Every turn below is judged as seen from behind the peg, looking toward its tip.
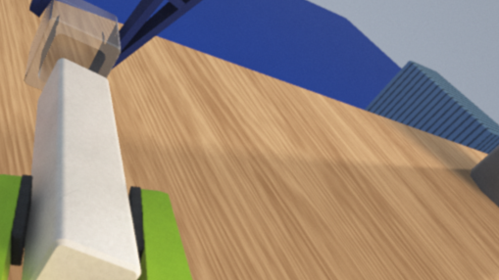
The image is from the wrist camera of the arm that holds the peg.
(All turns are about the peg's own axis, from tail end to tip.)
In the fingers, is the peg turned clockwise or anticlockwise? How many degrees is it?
21 deg clockwise
